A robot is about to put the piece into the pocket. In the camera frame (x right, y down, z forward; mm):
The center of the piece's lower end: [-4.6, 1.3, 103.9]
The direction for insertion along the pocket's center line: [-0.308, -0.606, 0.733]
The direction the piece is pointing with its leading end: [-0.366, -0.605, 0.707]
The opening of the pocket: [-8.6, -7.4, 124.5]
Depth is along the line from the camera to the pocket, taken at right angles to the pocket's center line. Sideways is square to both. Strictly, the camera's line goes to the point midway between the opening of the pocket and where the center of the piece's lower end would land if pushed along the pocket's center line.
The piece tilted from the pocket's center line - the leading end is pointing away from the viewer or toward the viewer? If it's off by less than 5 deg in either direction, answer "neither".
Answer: neither
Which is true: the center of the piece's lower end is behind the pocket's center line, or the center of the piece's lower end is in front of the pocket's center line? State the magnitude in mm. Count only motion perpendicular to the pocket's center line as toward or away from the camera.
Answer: 7.0 mm in front
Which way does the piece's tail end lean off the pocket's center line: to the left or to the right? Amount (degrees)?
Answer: 3.1 deg right
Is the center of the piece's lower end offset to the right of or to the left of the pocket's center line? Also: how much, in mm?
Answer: 0.8 mm left
